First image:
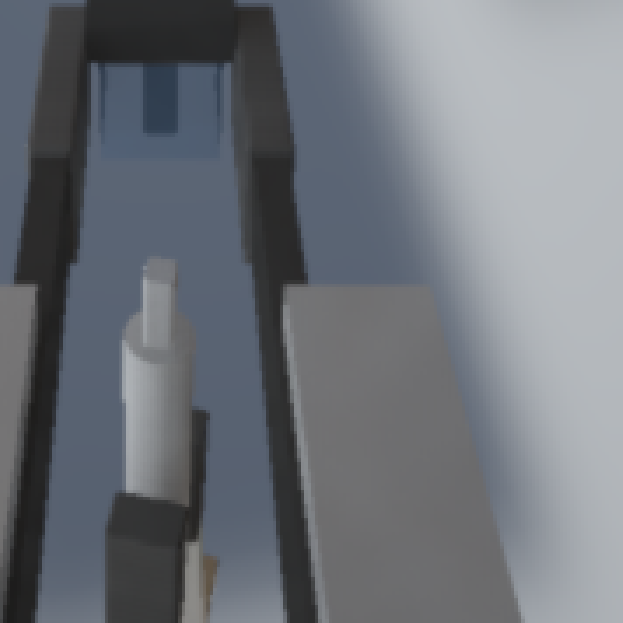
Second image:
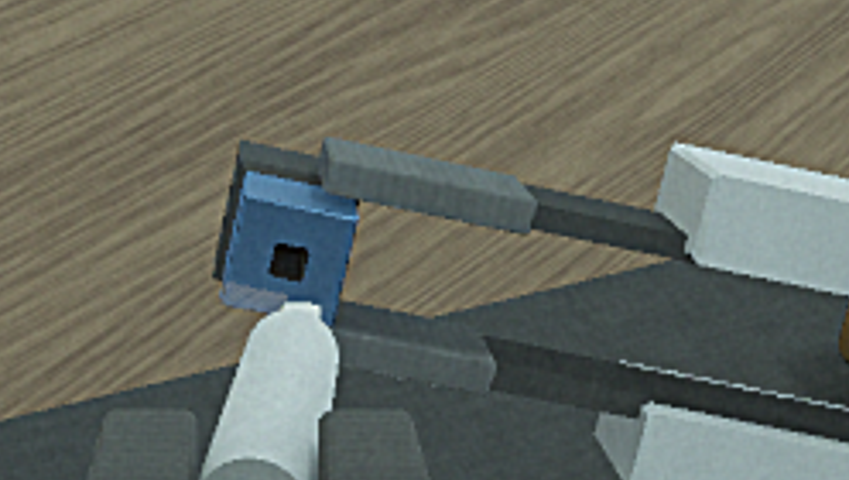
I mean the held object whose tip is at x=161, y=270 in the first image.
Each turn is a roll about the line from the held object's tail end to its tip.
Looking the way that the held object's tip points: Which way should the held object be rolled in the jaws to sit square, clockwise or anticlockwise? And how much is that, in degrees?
3° anticlockwise

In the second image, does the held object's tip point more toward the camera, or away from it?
Away
